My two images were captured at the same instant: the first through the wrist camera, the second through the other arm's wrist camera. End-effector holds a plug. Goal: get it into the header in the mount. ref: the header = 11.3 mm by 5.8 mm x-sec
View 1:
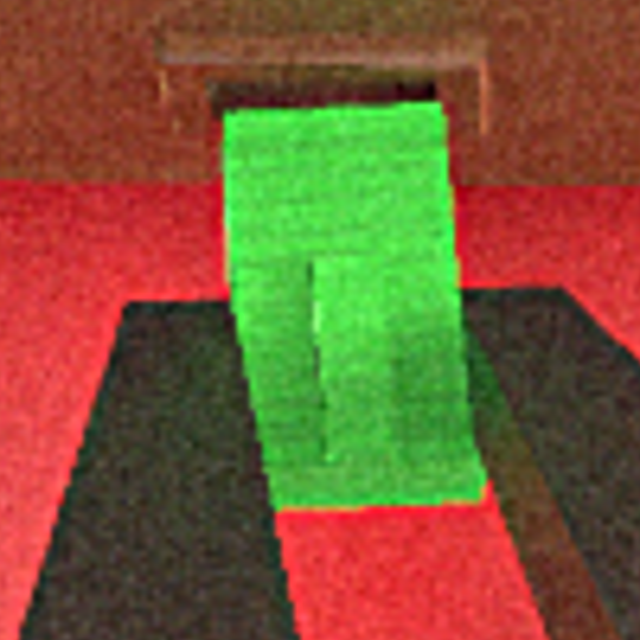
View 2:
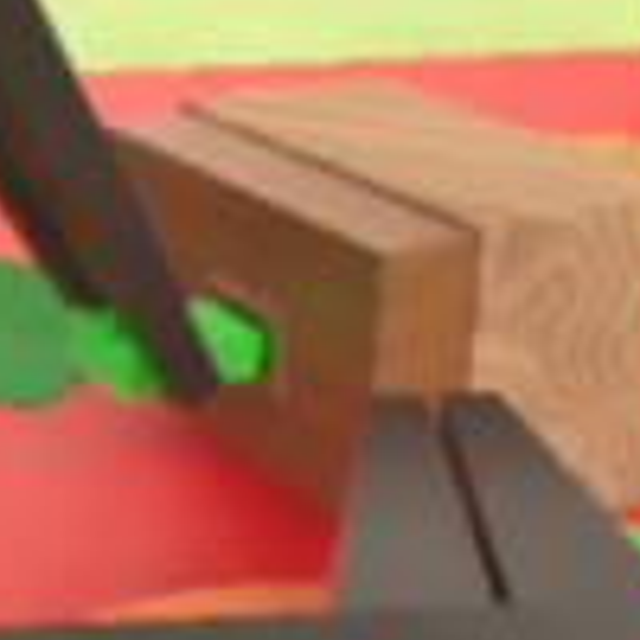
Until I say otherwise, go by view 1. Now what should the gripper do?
Swing the plug's tail end 5° left and 7° away from the camera, pivoting on its tip. Twist it 6° counterclockwise, as seen from its tail end. Then guide it straight in.

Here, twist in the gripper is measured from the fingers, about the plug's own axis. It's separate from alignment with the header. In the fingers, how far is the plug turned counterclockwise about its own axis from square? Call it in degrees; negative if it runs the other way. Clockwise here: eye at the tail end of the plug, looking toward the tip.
0
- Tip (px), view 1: (329, 127)
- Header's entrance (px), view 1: (323, 101)
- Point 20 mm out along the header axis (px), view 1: (309, 498)
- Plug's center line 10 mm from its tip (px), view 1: (343, 315)
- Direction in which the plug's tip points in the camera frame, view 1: [-0.03, -0.91, 0.41]
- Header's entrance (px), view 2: (240, 335)
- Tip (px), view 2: (231, 337)
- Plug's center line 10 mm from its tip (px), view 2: (162, 346)
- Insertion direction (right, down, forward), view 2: [0.84, -0.19, 0.51]
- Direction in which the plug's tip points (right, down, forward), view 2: [0.77, -0.12, 0.63]
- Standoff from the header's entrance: 1.4 mm
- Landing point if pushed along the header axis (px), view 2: (242, 335)
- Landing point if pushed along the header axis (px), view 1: (330, 101)

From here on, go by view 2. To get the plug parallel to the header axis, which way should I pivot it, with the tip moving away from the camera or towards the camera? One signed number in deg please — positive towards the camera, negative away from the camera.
+8

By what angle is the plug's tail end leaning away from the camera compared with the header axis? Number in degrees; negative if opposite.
-8
